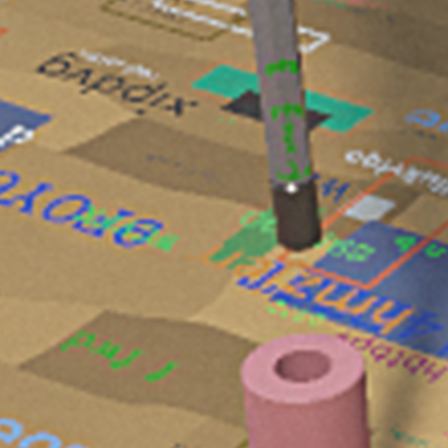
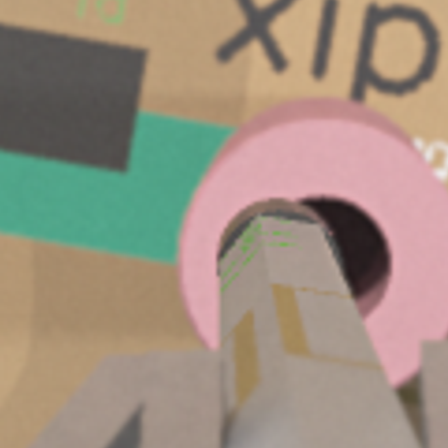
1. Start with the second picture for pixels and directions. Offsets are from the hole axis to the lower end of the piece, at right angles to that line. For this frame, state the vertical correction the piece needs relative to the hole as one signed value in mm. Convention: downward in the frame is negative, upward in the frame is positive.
-3.2 mm
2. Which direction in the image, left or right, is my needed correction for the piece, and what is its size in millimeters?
Right, 3.5 mm
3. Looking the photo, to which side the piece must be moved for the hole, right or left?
Right
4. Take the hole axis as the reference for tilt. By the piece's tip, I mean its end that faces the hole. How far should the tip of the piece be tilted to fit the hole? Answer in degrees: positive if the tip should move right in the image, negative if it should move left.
+1.6°
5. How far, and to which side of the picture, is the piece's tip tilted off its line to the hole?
1.6° to the left
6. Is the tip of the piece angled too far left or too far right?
Too far left
